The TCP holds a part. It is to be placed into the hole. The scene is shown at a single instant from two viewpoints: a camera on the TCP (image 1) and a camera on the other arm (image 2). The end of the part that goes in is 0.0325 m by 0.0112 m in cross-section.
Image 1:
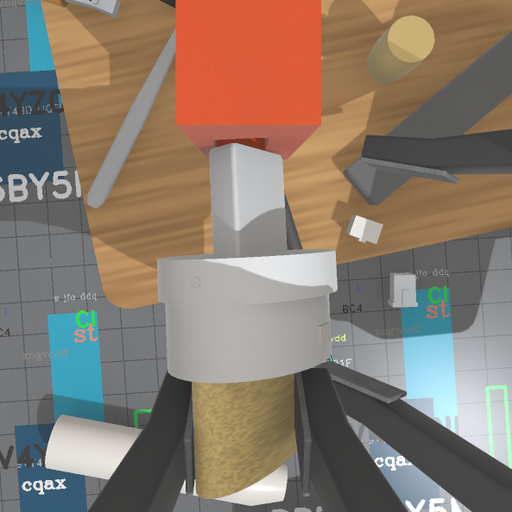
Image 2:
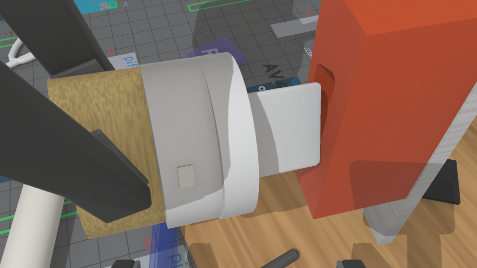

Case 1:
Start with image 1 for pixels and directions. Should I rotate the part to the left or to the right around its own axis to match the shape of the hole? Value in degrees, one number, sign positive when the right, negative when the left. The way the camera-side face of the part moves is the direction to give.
26
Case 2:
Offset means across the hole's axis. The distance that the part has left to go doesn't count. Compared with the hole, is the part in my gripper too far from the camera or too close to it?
It's too far from the camera.
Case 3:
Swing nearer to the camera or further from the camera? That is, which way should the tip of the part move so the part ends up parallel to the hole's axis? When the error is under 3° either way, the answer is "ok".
nearer
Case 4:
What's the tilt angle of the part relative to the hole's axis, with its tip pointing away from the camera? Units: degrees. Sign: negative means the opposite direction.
4
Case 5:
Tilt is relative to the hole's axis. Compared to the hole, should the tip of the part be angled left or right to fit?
Right.
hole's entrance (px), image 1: (240, 144)
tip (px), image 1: (243, 151)
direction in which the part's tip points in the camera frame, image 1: [-0.05, -1.00, 0.06]
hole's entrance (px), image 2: (319, 101)
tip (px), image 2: (313, 120)
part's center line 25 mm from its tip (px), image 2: (248, 132)
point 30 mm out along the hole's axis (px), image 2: (236, 116)
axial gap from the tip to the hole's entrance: 1.1 mm
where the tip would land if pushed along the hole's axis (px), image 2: (316, 119)
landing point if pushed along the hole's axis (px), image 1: (243, 147)
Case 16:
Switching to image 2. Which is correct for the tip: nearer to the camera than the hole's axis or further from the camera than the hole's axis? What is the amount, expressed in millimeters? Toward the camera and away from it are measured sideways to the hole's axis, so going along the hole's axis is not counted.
6.5 mm further
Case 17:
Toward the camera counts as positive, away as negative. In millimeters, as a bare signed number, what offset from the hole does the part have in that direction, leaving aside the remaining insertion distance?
-6.5
